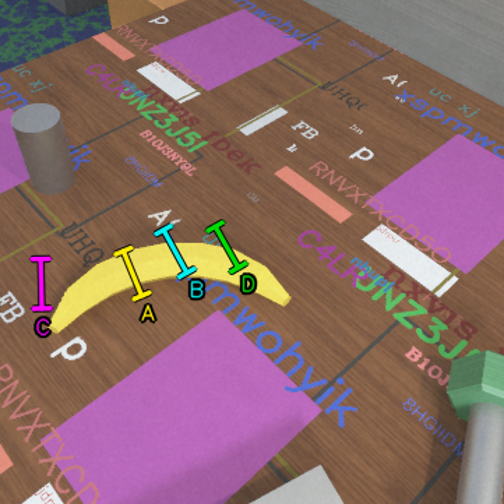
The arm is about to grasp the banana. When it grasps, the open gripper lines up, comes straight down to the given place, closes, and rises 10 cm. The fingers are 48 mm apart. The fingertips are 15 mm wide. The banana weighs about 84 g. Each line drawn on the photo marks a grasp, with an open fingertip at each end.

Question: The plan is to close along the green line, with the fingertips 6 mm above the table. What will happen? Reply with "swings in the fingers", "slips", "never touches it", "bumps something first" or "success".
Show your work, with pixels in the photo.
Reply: Open fingertips: (215, 226) and (238, 267)
Way in: a finger hits the banana at (231, 255).
Answer: bumps something first
